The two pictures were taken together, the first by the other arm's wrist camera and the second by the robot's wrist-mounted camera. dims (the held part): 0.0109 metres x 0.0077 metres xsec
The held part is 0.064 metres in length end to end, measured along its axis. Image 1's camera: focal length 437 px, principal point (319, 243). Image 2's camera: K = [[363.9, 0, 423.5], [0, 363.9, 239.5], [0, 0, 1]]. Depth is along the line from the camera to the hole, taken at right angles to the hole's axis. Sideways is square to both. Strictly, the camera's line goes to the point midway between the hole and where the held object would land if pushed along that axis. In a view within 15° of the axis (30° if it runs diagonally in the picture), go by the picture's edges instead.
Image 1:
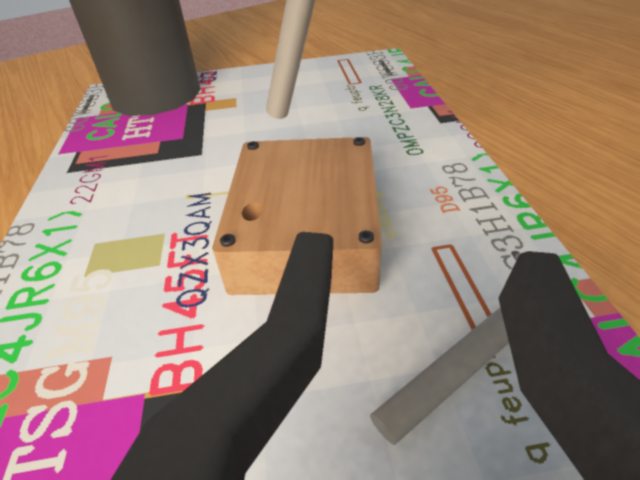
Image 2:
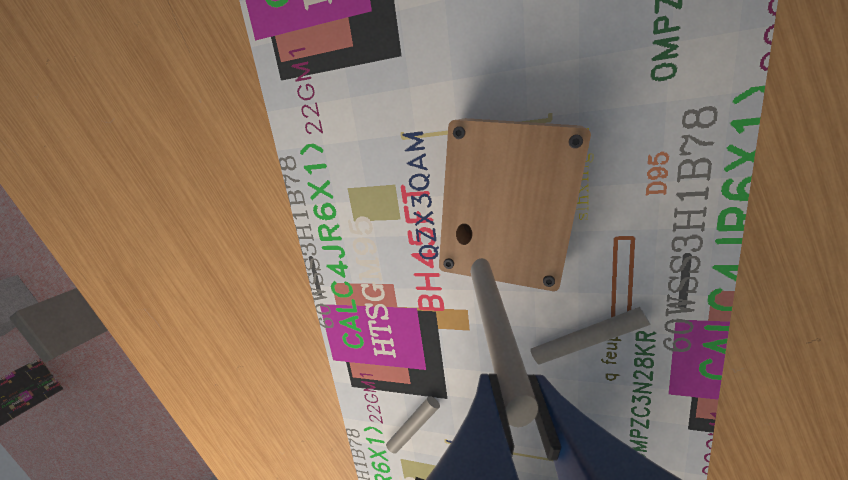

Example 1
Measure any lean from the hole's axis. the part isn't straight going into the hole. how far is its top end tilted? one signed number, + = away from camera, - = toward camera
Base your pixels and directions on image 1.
-9°

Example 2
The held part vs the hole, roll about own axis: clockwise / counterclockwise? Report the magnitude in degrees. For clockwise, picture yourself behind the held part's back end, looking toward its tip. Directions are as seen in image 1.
0 degrees

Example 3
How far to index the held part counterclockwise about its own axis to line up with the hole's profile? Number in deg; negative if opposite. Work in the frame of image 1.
0

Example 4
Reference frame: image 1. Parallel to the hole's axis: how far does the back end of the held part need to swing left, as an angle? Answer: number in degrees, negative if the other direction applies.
17

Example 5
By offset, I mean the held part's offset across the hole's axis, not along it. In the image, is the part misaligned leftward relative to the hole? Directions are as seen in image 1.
No

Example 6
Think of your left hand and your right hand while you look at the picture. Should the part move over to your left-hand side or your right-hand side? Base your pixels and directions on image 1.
It should move over to the left-hand side.

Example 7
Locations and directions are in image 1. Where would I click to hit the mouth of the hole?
(252, 211)

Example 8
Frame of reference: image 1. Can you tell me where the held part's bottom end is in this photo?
(277, 109)

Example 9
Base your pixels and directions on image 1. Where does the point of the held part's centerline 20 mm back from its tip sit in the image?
(289, 51)

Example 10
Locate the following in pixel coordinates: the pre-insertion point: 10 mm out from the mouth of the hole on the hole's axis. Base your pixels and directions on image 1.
(248, 191)

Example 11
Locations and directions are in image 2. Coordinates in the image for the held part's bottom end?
(480, 270)

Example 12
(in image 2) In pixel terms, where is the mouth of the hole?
(464, 234)

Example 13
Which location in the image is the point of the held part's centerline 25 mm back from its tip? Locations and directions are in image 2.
(491, 309)

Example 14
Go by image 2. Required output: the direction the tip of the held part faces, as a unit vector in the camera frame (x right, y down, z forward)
[-0.01, -0.44, 0.90]

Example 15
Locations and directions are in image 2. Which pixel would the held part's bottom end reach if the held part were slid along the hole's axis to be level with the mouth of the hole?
(494, 236)

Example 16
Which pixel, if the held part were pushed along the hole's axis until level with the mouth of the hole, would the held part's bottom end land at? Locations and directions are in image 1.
(290, 208)

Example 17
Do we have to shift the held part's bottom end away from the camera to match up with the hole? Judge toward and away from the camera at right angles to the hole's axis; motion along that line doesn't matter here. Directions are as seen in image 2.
yes

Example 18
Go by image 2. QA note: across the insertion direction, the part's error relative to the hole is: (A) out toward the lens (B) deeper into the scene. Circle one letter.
A
